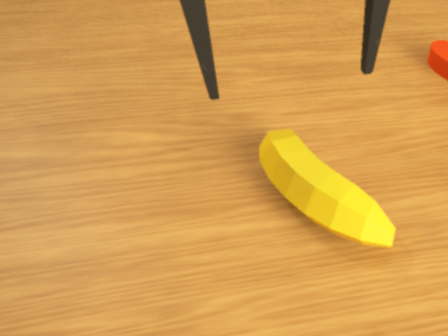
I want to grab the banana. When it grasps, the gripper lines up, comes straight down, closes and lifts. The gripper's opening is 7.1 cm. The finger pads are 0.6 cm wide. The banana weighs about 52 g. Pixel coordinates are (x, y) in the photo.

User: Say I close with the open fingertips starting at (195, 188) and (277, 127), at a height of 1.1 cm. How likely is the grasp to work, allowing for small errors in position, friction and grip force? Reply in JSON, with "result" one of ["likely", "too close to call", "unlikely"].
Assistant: {"result": "unlikely"}
